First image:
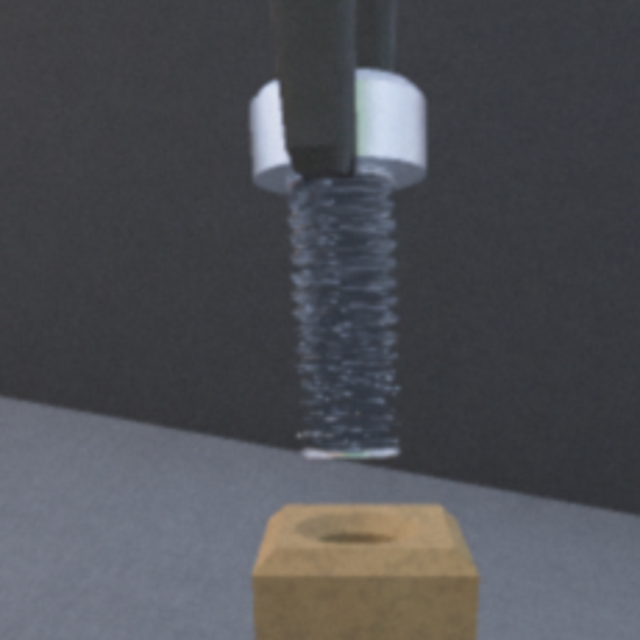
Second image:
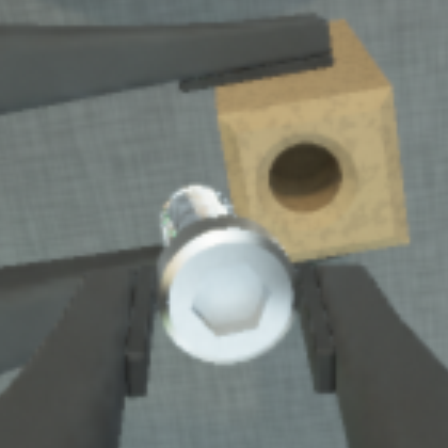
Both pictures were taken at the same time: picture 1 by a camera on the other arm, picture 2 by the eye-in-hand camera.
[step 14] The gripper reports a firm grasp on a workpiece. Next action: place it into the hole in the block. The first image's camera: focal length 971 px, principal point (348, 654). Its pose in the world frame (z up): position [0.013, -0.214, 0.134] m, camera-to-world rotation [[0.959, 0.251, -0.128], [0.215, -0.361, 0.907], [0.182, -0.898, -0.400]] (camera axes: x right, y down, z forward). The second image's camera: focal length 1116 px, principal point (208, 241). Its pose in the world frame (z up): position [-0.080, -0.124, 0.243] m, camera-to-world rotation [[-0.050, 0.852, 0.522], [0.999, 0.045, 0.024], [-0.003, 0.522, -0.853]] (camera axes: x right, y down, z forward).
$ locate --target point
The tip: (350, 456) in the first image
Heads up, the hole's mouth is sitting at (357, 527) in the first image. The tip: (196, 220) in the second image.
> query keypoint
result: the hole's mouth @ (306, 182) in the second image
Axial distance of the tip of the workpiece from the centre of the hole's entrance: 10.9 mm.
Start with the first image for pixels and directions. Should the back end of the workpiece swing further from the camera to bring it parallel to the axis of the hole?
no
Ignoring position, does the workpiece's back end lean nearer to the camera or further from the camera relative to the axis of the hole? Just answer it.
further
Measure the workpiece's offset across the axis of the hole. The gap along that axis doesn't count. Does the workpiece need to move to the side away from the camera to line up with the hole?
Yes
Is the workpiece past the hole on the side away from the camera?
No
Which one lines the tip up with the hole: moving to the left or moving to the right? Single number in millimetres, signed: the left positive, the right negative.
-1
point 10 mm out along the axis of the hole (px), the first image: (358, 439)
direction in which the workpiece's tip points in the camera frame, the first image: [0.04, 0.97, 0.25]
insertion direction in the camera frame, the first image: [0.00, 0.93, 0.37]
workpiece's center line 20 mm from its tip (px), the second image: (216, 267)
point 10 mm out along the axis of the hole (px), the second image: (313, 205)
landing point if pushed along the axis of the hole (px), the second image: (197, 194)
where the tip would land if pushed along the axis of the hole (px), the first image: (350, 566)
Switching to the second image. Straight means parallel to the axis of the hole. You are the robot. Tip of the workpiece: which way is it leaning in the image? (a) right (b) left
b
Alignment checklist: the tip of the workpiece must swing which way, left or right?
right
